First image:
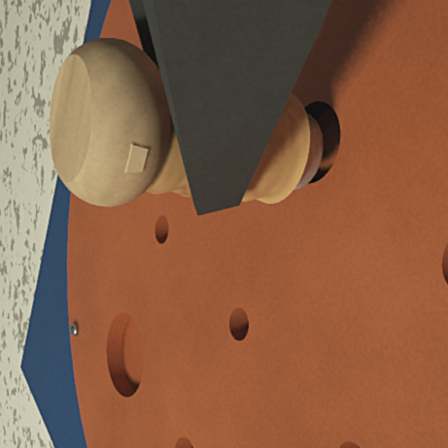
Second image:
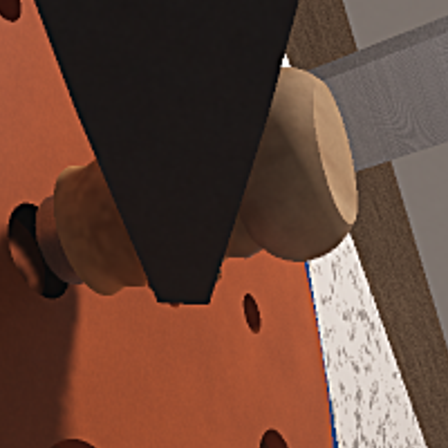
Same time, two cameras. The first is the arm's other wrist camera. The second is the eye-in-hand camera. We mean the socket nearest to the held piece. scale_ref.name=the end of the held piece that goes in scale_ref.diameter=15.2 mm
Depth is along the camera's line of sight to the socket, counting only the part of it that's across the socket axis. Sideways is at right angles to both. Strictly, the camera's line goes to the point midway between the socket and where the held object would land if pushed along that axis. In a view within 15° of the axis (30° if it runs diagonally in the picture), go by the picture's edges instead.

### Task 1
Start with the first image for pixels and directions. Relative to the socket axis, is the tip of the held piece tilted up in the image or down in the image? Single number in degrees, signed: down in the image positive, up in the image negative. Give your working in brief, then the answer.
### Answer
Tip at (299, 151)
30 mm back along its center line: (170, 133)
If it were straight, that would be at (172, 132)
The difference has a component of 1.6 px down in the image
At about 5.8 px/mm, that's 1.6 / 5.8 = 0.3 mm
Its tail end leans asin(0.3 / 30) = 1° that way, so its tip points up in the image
Answer: -1
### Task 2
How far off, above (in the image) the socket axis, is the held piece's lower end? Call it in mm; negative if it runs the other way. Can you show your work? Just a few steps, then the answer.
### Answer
Tip at (299, 151), socket at (312, 142)
Gap along the axis ≈ 3.3 mm
Pushed straight in, it lands at (311, 153)
Its miss has a component of 10.8 px down in the image
Scale that way ≈ 5.06 px/mm
Offset = 10.8 / 5.06 = 2.1 mm
Answer: -2.1
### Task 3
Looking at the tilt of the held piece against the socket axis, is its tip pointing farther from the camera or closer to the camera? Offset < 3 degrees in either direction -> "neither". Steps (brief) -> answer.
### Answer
Tip at (299, 151)
30 mm back along its center line: (170, 133)
If it were straight, that would be at (172, 132)
The difference has a component of 1.4 px farther from the camera
At about 2.69 px/mm, that's 1.4 / 2.69 = 0.5 mm
Its tail end leans asin(0.5 / 30) = 1° that way, so its tip points closer to the camera
Answer: neither
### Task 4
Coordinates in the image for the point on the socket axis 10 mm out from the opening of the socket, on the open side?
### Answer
(274, 136)
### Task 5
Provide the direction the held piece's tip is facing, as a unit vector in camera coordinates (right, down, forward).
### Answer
[0.85, -0.05, 0.53]
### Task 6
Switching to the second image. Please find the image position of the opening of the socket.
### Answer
(40, 251)
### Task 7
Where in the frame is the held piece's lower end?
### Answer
(62, 241)
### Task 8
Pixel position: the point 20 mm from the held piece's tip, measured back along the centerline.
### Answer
(162, 209)
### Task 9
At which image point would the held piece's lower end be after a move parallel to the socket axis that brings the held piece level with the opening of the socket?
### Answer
(46, 247)
